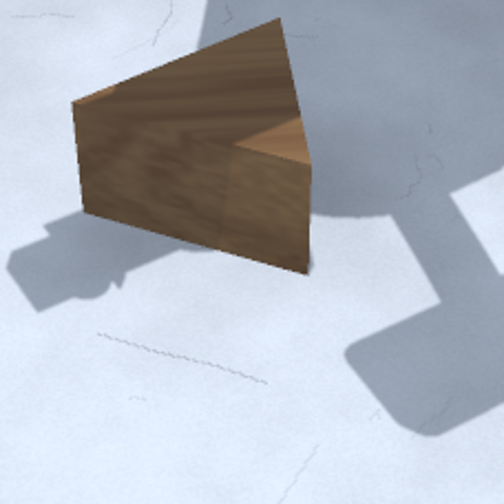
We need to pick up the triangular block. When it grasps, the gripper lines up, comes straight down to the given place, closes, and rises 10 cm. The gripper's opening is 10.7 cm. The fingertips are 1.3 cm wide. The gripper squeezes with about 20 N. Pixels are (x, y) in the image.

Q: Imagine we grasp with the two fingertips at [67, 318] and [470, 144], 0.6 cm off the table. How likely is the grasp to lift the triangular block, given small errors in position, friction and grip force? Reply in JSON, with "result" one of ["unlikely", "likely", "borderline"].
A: {"result": "borderline"}
